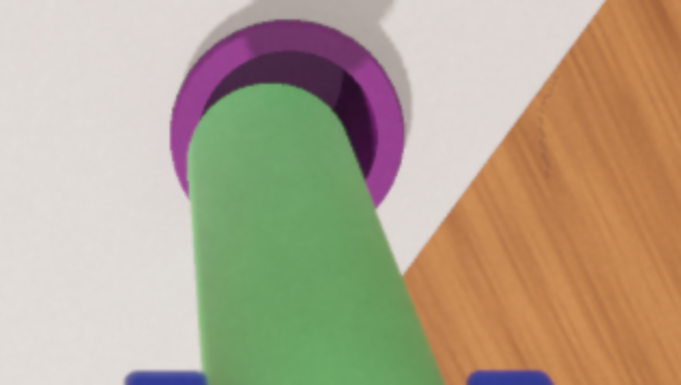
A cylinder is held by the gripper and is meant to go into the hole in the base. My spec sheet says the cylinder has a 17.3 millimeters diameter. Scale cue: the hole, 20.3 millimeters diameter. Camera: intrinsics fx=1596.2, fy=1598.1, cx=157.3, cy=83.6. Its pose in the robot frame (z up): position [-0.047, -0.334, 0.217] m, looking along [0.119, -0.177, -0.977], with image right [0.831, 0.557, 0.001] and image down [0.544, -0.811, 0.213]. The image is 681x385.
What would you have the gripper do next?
Tilt the cylinder's tail end 3° toward the top of the picture, pivoting on its tip. Move the cylinder 3 mm right. Then guide it straight in.

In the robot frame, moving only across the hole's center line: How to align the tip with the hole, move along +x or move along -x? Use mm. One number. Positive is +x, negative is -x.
2

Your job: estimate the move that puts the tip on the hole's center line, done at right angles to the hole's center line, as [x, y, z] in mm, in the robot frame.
[2.5, 1.4, 0.0]

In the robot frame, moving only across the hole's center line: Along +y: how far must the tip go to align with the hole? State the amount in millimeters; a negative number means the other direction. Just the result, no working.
1
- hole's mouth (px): (287, 139)
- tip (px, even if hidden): (267, 156)
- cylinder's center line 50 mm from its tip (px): (312, 354)
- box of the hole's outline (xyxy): [197, 51, 377, 225]
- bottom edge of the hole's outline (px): (286, 225)
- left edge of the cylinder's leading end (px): (205, 156)
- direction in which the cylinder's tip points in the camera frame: [0.00, -0.26, 0.97]
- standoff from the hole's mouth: 8 mm
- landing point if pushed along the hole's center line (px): (262, 137)
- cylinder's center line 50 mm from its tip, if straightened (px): (311, 324)
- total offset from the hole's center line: 3 mm
